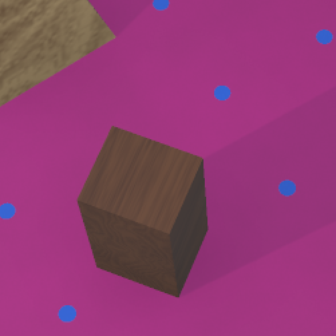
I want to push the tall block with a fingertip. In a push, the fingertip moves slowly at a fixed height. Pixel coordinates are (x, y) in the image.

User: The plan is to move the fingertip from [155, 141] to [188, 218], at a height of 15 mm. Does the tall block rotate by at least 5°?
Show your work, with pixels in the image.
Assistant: In the image, it goes mostly down.
The center of mass is at [146, 215]. Projected to the push's height, it's at [150, 233].
The push's line passes right of the center of mass.
Pushing down, right of the center of mass, turns it clockwise.
Answer: Yes.
